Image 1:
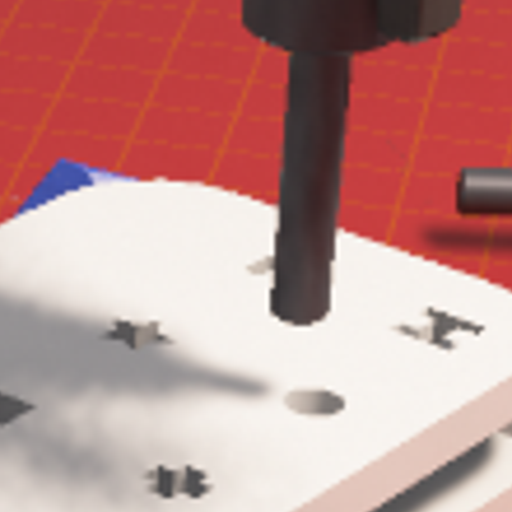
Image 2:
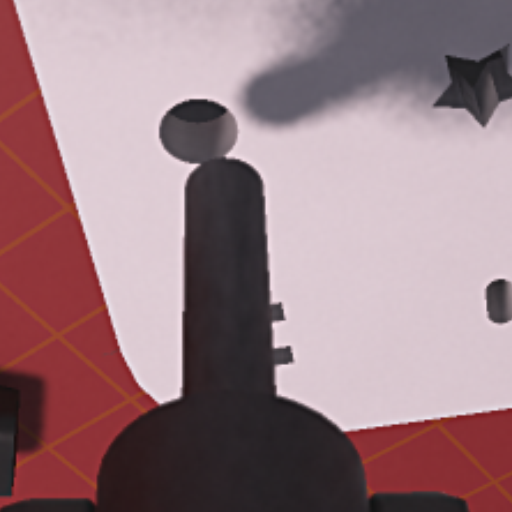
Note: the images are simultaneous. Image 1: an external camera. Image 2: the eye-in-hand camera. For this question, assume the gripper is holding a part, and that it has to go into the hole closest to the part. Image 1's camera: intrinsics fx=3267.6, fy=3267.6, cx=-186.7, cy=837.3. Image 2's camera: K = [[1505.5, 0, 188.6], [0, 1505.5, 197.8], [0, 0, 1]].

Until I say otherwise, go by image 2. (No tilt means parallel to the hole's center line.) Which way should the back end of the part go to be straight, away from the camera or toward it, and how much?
Away from the camera, 2.4 degrees.
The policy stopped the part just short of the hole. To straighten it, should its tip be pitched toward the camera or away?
Its tip should be pitched toward the camera.
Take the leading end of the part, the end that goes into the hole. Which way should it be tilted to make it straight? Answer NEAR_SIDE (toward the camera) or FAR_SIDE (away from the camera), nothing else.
NEAR_SIDE
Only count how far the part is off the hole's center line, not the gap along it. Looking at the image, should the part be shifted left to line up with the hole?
Yes
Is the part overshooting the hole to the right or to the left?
right
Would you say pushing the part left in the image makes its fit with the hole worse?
No
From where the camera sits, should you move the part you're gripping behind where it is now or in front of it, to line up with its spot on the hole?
Behind
